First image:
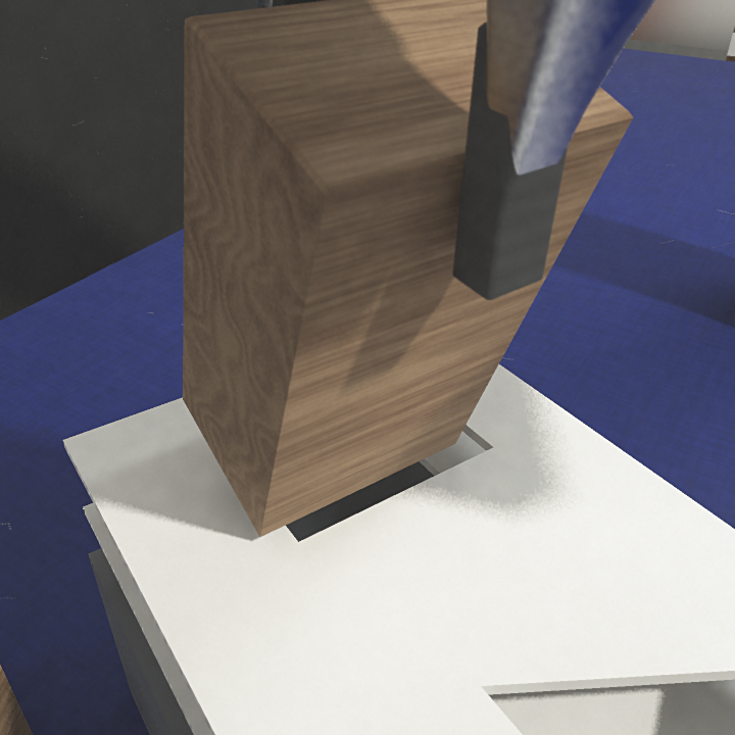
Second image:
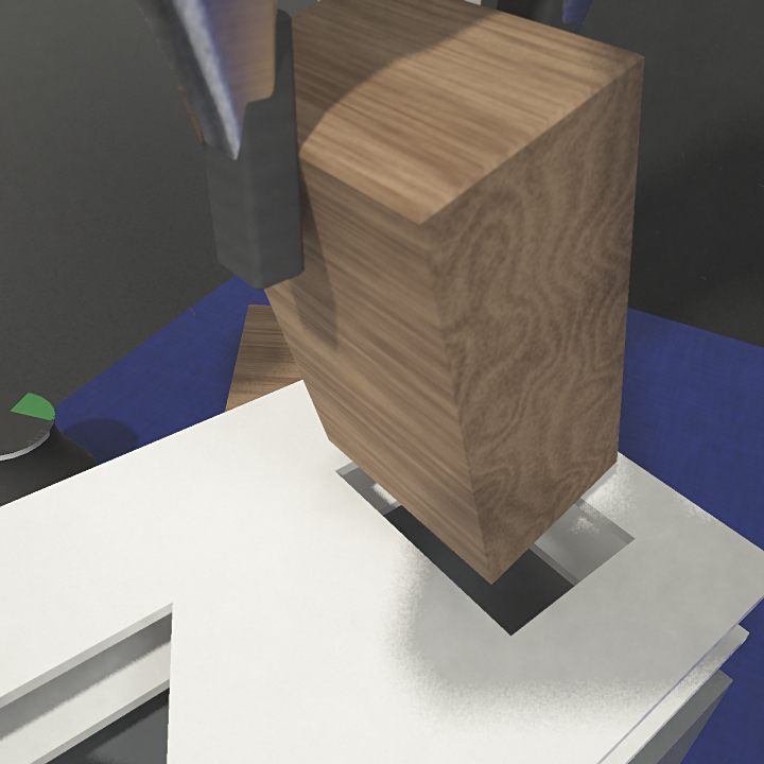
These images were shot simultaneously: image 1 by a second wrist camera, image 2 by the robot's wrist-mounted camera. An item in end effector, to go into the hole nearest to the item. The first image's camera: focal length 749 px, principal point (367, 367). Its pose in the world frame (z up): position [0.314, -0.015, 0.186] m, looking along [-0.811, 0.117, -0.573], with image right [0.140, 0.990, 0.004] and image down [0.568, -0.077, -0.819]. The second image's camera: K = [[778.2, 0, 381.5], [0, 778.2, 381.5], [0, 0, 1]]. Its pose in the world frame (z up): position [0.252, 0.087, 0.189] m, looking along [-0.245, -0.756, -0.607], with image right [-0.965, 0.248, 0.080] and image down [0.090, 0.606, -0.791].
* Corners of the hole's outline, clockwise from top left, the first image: (217, 438), (396, 368), (493, 447), (298, 542)
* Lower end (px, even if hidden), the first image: (321, 423)

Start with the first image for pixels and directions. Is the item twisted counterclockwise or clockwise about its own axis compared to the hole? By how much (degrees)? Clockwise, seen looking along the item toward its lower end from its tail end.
Counterclockwise, 0.3°
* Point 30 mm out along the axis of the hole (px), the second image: (511, 370)
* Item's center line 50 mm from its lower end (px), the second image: (423, 240)

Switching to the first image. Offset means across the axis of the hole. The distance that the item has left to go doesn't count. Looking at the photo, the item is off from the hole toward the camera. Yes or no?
Yes
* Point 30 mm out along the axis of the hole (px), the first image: (353, 312)
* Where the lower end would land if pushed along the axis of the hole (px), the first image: (322, 451)
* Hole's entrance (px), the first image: (354, 442)
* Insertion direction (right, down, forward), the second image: [-0.08, 0.79, 0.61]

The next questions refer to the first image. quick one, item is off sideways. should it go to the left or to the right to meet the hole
to the right

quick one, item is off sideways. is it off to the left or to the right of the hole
to the left
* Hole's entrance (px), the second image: (481, 503)

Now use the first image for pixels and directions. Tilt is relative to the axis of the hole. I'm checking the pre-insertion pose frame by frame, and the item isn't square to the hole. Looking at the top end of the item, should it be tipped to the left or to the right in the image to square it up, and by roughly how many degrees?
To the left, about 10.1°
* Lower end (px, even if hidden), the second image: (465, 451)
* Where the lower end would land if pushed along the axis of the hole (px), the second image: (460, 479)

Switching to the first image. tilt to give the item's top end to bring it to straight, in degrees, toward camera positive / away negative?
-17.7°

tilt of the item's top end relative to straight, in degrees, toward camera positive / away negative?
+17.7°
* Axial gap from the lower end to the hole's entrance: 0.0070 m
